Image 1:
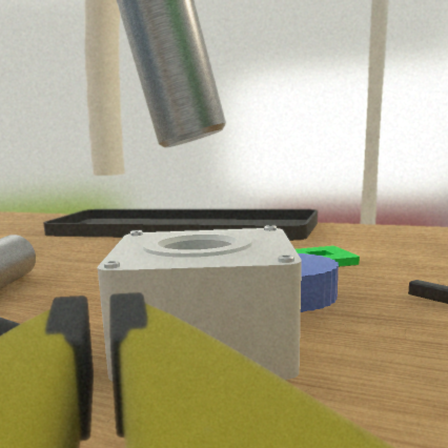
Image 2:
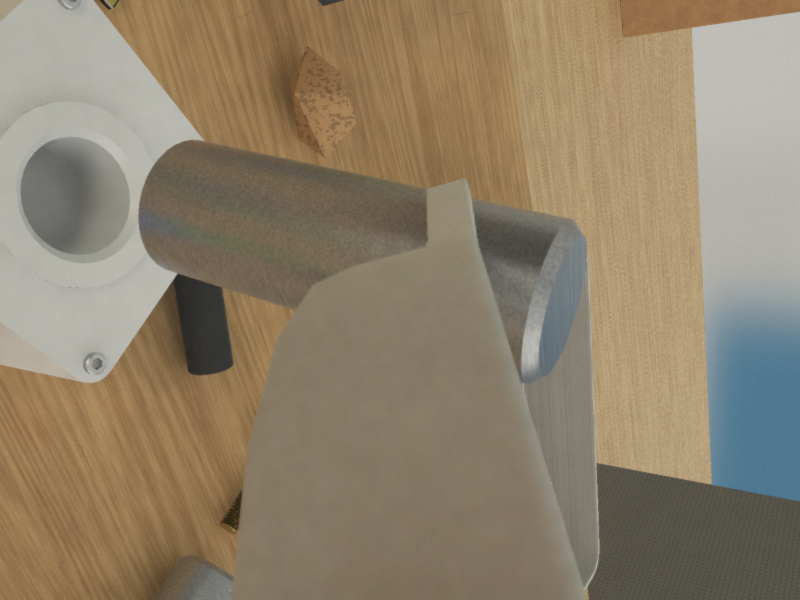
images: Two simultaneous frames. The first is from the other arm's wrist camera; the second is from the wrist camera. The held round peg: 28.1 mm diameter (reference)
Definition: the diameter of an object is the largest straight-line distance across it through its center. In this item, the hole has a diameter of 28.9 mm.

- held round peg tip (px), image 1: [193, 138]
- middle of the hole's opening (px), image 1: [197, 241]
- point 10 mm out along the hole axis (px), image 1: [196, 217]
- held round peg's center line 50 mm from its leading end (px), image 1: [156, 5]
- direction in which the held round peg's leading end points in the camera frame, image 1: [0.28, 0.93, 0.23]
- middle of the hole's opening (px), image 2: [83, 196]
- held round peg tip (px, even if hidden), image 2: [182, 205]
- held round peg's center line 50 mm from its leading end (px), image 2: [389, 259]
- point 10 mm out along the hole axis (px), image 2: [108, 195]
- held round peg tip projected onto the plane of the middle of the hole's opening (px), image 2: [73, 208]
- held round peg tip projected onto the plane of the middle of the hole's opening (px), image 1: [197, 239]

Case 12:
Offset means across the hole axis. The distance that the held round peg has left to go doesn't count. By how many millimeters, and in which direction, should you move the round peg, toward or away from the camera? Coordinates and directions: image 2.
3.0 mm away from the camera

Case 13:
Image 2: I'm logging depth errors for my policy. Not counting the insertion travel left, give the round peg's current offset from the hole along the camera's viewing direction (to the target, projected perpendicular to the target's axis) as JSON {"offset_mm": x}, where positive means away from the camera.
{"offset_mm": -3.0}

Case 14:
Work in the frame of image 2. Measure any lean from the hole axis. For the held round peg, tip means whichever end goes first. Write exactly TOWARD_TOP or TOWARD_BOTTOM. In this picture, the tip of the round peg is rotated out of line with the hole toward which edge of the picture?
TOWARD_TOP

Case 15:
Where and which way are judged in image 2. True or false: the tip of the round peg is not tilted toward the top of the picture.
False

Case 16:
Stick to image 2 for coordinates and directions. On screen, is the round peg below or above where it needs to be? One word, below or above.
below

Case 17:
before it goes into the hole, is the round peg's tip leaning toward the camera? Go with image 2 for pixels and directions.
yes

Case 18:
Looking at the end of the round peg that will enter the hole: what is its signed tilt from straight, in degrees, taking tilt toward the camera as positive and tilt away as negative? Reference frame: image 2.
7°

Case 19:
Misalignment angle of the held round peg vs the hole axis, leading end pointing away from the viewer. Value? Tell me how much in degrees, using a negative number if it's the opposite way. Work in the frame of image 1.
-4

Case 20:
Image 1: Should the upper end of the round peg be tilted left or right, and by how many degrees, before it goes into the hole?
Right, 14 degrees

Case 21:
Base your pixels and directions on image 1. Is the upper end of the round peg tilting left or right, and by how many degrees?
Left, 14 degrees
